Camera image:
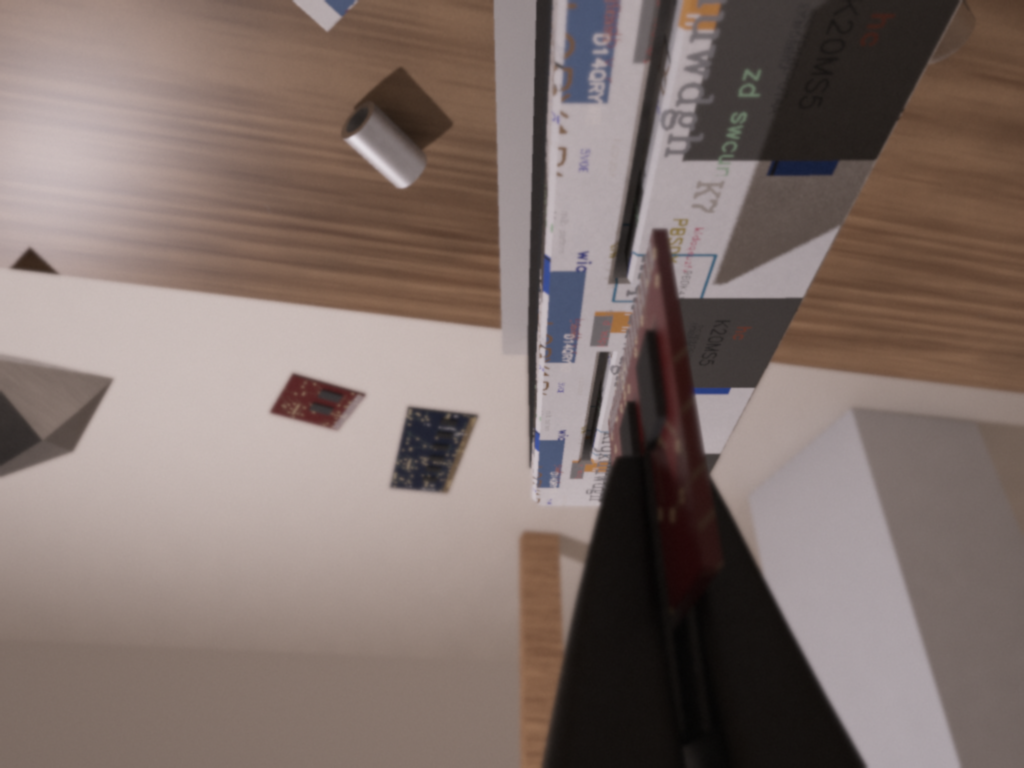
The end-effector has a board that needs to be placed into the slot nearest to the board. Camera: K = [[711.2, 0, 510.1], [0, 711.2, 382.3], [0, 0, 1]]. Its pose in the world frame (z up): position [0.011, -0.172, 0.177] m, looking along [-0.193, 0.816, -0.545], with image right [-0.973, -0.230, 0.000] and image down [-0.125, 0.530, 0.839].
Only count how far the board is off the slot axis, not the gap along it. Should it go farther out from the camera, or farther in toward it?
Farther in toward the camera, 14.7 mm.
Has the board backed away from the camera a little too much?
Yes
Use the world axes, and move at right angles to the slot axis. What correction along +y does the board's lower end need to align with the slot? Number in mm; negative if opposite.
-14.8
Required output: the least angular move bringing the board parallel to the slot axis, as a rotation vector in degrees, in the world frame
[0, 0, 0]
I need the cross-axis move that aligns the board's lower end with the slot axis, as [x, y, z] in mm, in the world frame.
[3.1, -14.8, 0.0]
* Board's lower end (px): (632, 341)
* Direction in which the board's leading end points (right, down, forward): [0.00, -0.84, 0.54]
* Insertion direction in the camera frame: [0.00, -0.84, 0.54]
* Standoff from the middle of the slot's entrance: 14.9 mm
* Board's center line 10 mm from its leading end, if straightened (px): (639, 408)
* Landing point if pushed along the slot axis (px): (622, 255)
